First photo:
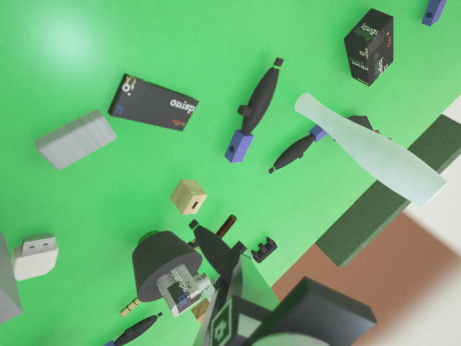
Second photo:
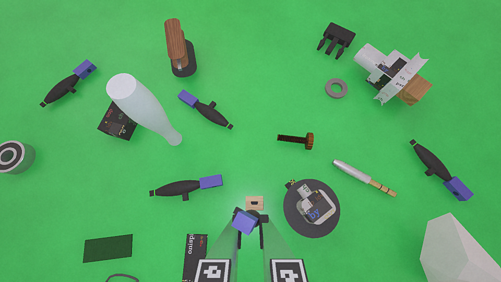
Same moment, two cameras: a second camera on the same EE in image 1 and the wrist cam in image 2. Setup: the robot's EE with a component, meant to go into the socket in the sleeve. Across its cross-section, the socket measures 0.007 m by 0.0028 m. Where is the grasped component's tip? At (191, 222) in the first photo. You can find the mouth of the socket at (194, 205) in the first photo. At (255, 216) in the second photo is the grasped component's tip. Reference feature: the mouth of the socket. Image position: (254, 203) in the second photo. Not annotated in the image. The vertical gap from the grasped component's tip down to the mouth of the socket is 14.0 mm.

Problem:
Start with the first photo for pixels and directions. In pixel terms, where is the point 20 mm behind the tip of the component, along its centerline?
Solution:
(209, 243)
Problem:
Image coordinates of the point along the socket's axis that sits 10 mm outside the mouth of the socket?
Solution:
(202, 215)
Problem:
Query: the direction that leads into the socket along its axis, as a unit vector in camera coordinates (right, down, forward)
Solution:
[-0.59, -0.62, 0.52]
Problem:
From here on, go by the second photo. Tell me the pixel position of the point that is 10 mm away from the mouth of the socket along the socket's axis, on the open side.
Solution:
(254, 202)
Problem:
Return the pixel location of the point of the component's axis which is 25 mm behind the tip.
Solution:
(252, 218)
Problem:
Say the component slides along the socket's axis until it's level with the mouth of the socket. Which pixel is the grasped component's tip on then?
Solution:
(255, 216)
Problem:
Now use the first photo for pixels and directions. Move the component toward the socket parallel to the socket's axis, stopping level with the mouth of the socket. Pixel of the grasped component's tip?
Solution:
(180, 207)
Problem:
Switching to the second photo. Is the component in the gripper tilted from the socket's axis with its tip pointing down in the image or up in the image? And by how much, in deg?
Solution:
2 deg up
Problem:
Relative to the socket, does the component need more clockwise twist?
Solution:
No.
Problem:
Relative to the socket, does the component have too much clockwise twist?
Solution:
Yes.
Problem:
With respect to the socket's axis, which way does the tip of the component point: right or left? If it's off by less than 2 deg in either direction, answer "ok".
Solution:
Right
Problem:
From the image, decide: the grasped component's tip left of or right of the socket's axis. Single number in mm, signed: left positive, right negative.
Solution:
-0.9
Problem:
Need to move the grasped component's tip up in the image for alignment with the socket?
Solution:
Yes
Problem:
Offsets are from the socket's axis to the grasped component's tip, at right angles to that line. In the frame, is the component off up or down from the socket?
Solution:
down
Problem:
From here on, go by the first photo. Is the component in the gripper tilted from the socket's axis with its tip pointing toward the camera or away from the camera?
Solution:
Away
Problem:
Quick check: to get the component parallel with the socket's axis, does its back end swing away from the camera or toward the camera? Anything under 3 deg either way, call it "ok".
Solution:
Away
